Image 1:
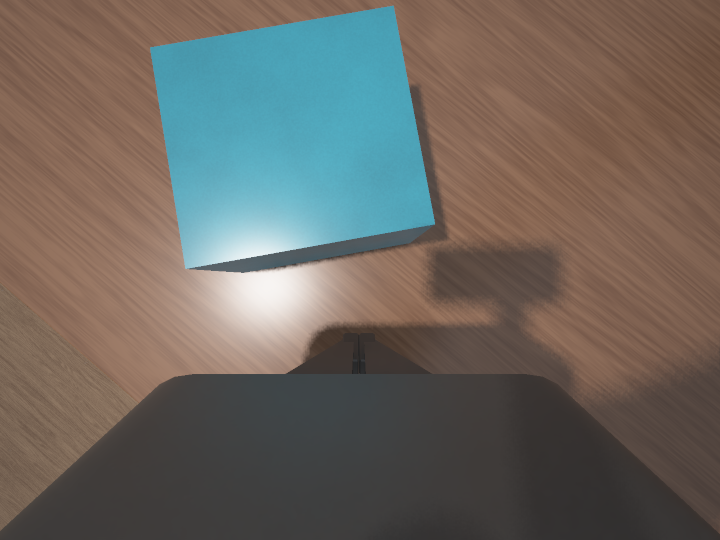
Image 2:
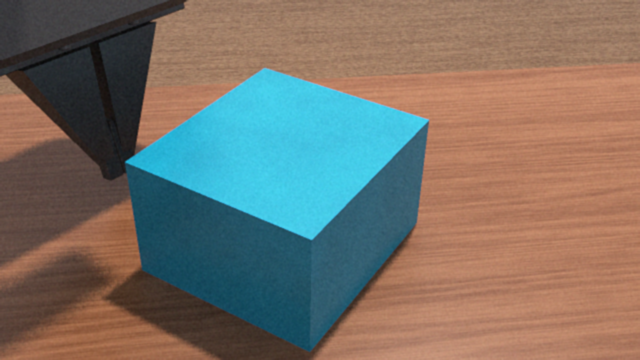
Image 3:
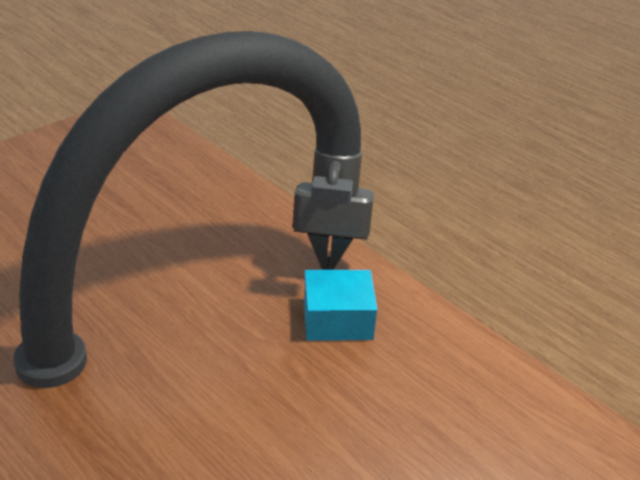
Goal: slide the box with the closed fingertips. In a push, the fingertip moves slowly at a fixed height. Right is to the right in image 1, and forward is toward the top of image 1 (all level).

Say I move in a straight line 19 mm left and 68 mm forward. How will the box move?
It slides along with almost no turn.
